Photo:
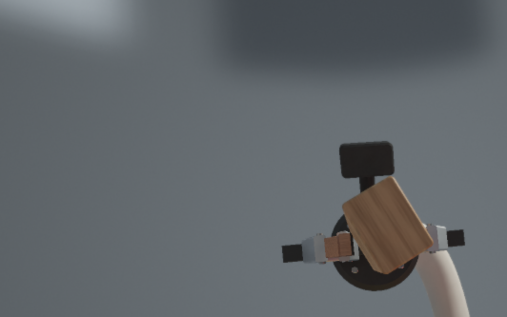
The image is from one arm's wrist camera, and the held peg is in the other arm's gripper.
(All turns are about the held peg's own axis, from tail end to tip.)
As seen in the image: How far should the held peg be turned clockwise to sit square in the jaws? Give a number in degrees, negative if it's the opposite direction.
26
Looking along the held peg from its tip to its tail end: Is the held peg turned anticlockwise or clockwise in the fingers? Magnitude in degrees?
26° anticlockwise
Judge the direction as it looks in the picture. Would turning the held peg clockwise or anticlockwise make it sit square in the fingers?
Clockwise
